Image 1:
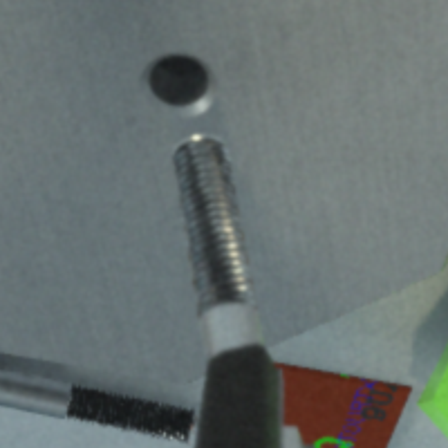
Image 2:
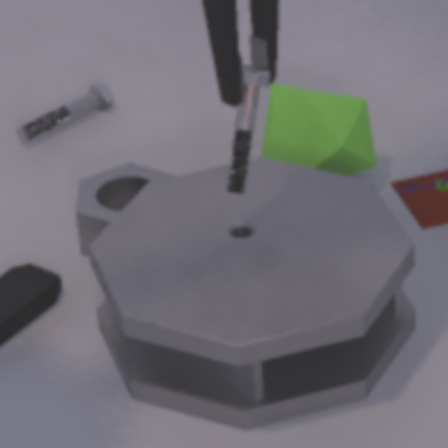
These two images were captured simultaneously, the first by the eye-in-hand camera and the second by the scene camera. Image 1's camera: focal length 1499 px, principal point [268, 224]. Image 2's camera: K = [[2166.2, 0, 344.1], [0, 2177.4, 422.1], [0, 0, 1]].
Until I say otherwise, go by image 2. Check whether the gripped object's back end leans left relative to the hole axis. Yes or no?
no

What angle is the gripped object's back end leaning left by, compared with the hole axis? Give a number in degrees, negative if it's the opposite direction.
-12.2

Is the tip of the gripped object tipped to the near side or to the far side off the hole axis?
near side

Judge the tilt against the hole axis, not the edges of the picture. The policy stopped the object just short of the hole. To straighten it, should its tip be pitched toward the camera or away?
Its tip should be pitched away from the camera.

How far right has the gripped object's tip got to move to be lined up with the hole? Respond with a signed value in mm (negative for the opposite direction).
1.3

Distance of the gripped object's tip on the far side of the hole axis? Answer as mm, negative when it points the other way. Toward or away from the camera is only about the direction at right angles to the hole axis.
2.4
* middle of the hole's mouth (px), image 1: [178, 86]
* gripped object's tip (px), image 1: [199, 149]
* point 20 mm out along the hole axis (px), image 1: [168, 196]
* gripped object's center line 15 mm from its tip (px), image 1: [220, 272]
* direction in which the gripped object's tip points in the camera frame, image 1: [-0.17, -0.84, 0.51]
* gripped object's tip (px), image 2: [234, 193]
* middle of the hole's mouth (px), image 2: [241, 230]
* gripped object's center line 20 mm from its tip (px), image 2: [244, 127]
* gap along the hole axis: 11.9 mm
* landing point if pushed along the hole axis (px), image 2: [237, 225]
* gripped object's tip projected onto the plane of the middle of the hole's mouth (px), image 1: [203, 86]

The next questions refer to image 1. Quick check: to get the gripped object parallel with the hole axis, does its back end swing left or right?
left
